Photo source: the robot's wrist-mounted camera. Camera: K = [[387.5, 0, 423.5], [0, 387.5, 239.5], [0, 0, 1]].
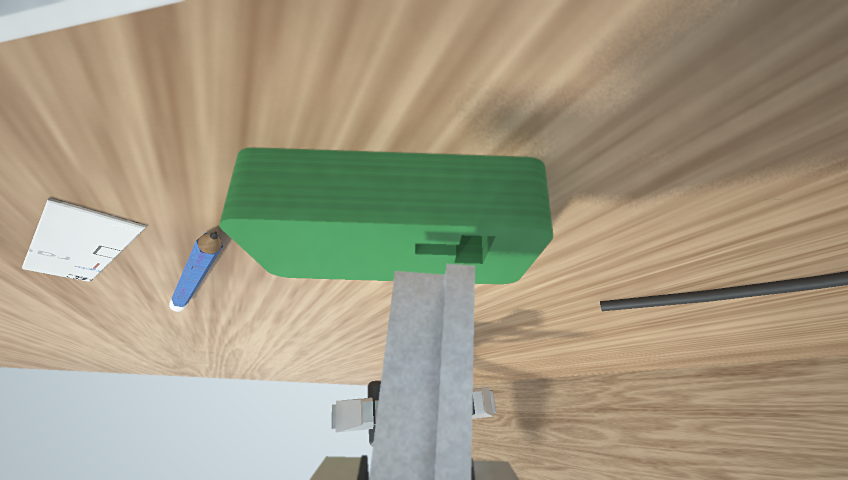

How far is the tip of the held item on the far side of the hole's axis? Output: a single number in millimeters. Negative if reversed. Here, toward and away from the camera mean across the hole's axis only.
-11.5

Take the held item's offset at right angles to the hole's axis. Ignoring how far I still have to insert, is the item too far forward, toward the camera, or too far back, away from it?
It's too far forward.

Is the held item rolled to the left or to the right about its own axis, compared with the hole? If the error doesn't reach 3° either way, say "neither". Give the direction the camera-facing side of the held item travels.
neither

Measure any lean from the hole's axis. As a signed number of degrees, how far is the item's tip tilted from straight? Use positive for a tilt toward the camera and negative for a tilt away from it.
-5°

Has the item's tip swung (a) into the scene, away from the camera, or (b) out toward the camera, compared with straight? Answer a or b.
a

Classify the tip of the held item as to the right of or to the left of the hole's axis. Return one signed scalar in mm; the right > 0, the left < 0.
-5.1

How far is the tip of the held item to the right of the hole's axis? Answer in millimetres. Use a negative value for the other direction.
-5.1

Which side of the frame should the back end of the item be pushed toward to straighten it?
Right
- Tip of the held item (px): [432, 278]
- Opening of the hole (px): [452, 250]
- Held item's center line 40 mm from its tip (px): [419, 463]
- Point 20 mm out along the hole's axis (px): [452, 319]
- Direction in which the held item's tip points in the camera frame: [0.08, -0.88, 0.47]
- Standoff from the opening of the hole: 12.3 mm
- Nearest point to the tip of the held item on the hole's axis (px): [452, 291]
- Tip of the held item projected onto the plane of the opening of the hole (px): [433, 233]
